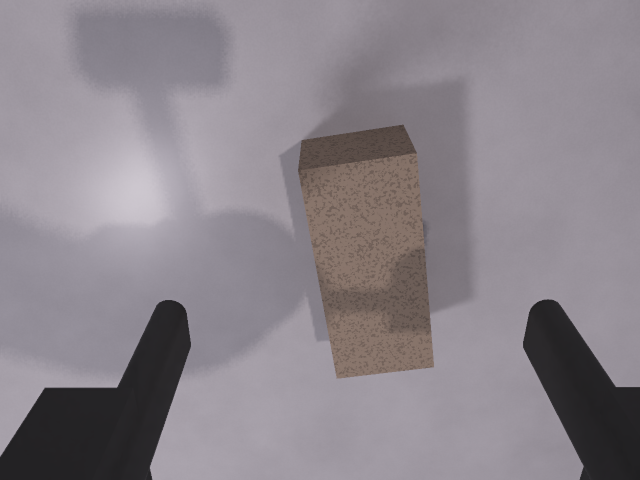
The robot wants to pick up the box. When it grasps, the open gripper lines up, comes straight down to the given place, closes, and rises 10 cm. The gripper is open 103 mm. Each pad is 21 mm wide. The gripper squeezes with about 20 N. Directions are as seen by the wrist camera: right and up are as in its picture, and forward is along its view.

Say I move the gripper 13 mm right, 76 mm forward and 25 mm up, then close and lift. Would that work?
Yes.
